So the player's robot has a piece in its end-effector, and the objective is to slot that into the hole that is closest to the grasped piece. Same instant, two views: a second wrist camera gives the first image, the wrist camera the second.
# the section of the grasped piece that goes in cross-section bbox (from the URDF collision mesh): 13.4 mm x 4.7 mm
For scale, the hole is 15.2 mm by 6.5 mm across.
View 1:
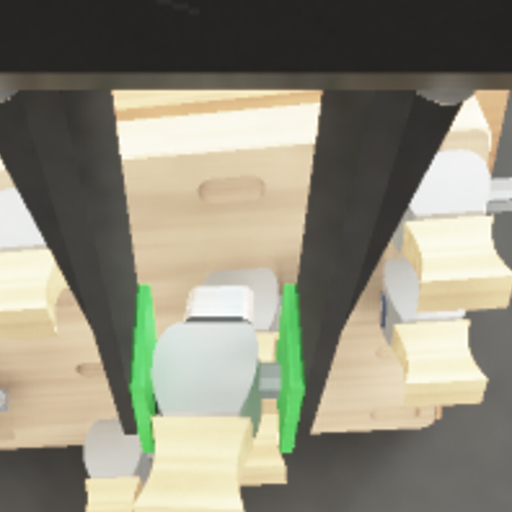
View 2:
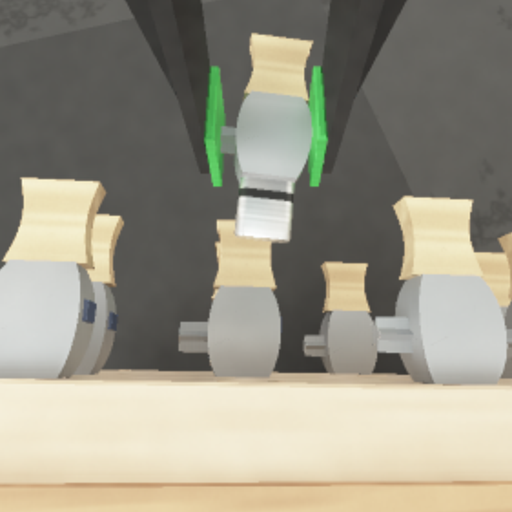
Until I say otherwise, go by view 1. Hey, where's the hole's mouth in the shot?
(231, 190)

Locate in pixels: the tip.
(221, 294)

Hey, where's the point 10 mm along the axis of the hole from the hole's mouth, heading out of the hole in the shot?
(231, 217)

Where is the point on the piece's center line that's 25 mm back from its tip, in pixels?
(209, 385)

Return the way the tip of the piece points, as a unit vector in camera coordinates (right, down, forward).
[0.09, -0.74, 0.67]

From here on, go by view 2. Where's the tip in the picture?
(262, 239)

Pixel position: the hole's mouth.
(250, 380)

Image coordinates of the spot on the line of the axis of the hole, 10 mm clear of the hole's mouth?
(251, 328)

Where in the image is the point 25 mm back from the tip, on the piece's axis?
(271, 140)

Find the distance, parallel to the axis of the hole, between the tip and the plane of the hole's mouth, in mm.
30 mm

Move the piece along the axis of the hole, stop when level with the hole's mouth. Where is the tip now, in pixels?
(259, 380)

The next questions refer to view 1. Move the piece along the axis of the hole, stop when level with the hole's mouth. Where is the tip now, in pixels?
(223, 206)

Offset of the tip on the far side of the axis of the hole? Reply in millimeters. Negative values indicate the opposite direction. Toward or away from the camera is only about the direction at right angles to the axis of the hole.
5

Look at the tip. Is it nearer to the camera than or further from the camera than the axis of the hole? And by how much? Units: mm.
5 mm further

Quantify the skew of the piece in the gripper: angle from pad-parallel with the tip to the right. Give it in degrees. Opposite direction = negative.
5

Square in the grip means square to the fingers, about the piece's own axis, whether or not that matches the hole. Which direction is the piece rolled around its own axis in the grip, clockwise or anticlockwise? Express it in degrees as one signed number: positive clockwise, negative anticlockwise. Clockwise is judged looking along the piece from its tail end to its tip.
-5

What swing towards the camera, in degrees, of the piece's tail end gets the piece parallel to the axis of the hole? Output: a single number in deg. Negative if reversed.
-1

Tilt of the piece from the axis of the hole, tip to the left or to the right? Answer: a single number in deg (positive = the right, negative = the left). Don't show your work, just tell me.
4

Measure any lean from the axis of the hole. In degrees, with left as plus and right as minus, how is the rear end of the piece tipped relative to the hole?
+4°
